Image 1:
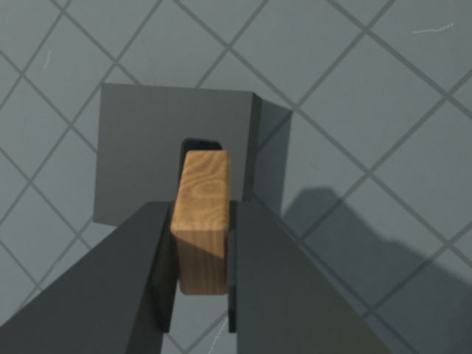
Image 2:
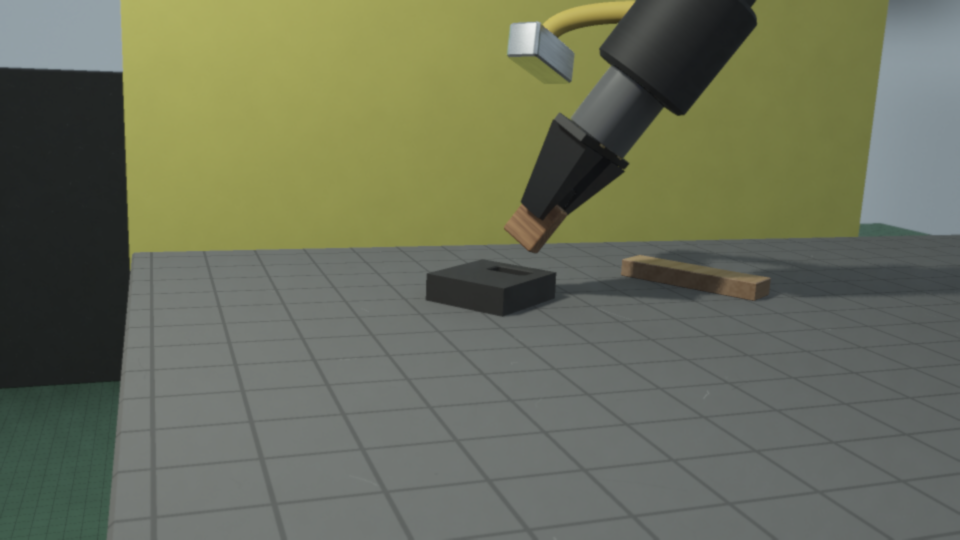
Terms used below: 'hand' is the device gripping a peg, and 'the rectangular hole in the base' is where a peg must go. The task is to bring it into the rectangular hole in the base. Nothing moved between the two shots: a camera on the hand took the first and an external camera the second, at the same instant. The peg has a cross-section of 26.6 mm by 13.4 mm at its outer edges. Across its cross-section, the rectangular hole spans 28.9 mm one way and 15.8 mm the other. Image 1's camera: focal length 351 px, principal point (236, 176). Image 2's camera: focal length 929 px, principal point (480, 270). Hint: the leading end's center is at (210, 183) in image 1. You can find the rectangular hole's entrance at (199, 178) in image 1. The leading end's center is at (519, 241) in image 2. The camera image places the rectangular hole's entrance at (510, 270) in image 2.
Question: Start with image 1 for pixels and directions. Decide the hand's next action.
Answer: Swing the peg's rear end 33.9 degrees up in the image and 7.7 degrees farther from the camera, pivoting on its leading end. Shift the peg 3 mm up in the image and 11 mm farther from the camera. Then guide it straight in.
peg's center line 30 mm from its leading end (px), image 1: (203, 252)
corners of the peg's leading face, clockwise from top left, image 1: (190, 152), (226, 152), (227, 211), (195, 211)
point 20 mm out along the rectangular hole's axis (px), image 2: (511, 240)
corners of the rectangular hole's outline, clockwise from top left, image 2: (485, 269), (498, 265), (535, 272), (522, 275)
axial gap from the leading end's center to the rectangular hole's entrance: 18 mm
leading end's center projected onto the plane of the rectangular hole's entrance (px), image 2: (518, 267)
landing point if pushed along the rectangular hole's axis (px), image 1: (226, 179)

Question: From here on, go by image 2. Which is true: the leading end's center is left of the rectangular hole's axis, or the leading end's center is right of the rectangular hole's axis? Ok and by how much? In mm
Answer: right, 5 mm

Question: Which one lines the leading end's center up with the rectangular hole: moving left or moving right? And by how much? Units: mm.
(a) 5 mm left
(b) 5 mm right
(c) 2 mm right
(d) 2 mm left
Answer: a
